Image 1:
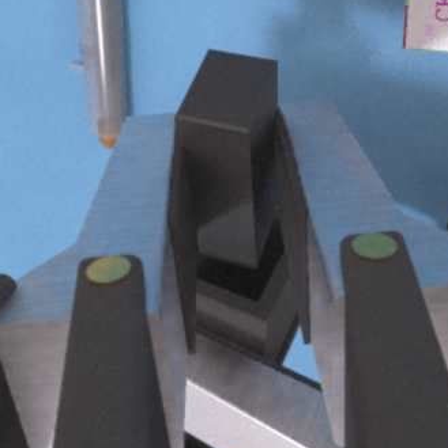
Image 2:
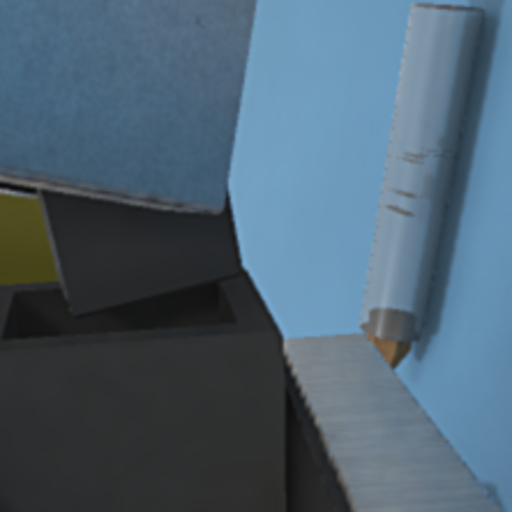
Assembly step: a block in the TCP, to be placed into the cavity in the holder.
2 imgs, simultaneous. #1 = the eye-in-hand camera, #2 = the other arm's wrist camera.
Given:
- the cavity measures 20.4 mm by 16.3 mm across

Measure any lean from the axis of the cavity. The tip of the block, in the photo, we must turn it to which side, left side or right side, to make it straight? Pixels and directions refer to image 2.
left
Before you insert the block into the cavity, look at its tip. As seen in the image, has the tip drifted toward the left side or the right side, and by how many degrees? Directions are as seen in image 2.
The right side, 9 degrees
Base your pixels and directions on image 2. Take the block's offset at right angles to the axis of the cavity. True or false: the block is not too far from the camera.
False
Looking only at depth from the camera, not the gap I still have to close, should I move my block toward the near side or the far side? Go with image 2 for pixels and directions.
Toward the near side.
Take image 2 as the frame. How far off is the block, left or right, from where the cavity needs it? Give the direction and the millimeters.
3.1 mm right
